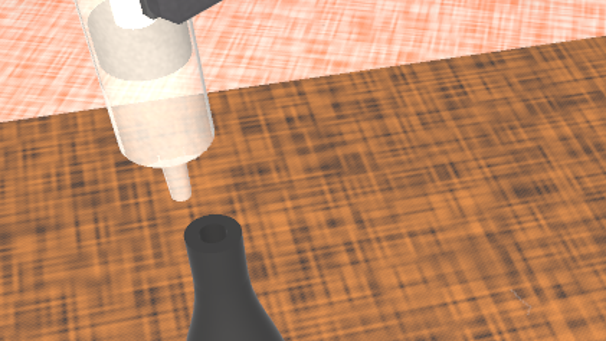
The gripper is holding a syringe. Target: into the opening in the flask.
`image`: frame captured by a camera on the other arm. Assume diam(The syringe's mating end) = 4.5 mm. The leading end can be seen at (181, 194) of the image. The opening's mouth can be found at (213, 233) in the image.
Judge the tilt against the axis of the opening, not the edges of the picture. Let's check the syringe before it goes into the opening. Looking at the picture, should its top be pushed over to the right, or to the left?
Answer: Right

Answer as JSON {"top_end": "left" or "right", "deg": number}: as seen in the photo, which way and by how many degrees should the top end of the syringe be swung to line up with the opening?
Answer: {"top_end": "right", "deg": 2}

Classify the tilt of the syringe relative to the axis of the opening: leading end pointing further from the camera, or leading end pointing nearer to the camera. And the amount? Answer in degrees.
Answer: Further, 1 degree

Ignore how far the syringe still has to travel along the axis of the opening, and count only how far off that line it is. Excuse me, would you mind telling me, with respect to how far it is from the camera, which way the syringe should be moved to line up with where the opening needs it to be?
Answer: Nearer the camera

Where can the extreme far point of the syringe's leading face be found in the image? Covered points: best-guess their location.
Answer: (180, 187)

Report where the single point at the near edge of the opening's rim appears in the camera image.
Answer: (215, 243)

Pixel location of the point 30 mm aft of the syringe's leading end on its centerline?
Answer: (142, 41)

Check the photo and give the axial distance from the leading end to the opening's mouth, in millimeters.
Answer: 7.0 mm

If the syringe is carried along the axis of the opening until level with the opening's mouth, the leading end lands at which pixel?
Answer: (187, 224)

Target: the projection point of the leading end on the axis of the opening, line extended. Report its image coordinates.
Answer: (207, 203)
